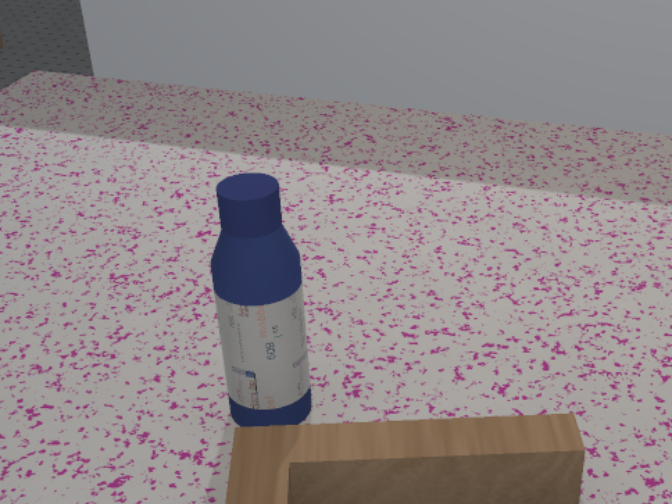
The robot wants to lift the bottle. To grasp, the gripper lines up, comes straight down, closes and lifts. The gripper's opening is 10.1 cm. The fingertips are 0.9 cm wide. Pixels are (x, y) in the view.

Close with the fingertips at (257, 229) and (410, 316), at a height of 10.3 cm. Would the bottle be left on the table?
Yes
